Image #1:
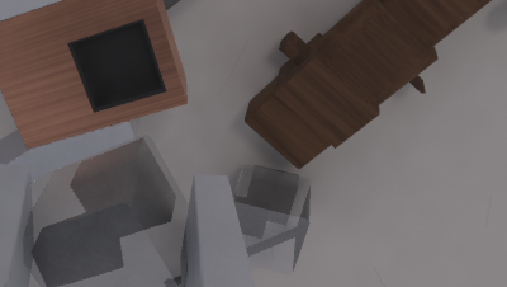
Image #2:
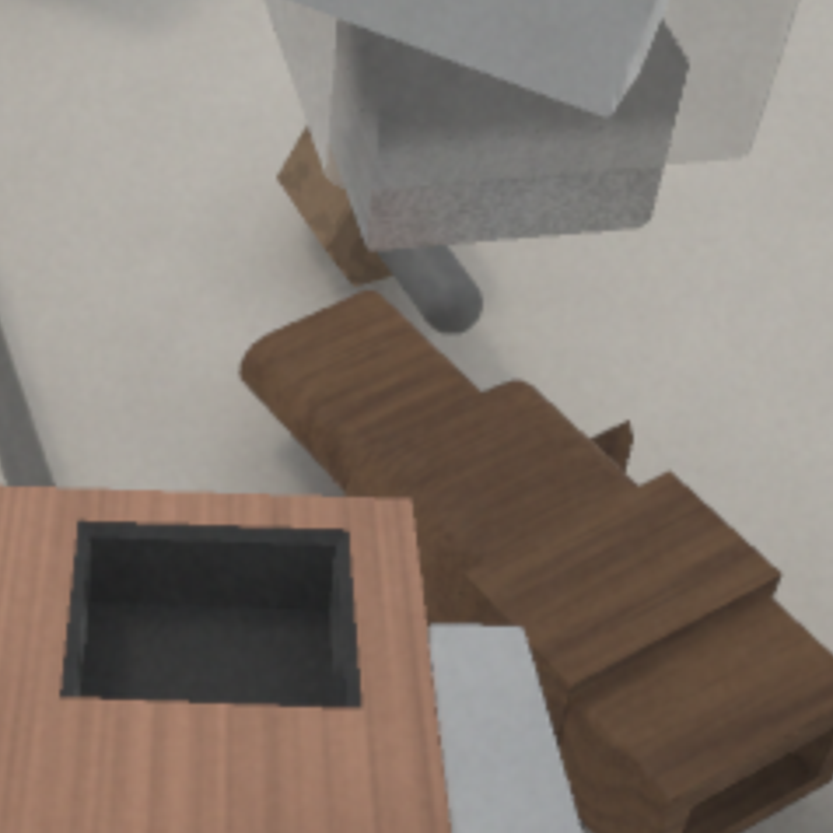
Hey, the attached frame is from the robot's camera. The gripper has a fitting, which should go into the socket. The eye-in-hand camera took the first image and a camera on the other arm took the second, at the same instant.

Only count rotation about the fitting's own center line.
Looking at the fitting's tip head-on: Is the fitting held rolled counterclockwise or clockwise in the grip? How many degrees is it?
32° clockwise
